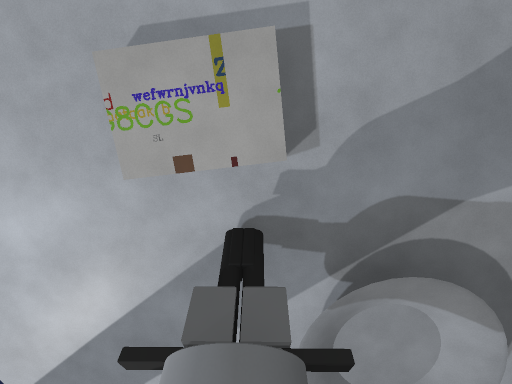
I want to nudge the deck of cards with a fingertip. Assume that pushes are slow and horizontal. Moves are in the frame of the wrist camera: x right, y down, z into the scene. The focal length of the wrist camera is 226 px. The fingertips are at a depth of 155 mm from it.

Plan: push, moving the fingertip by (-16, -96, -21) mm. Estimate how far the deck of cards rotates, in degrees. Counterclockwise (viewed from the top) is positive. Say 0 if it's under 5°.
28

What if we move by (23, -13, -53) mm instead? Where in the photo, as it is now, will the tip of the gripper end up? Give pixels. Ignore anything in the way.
(288, 231)
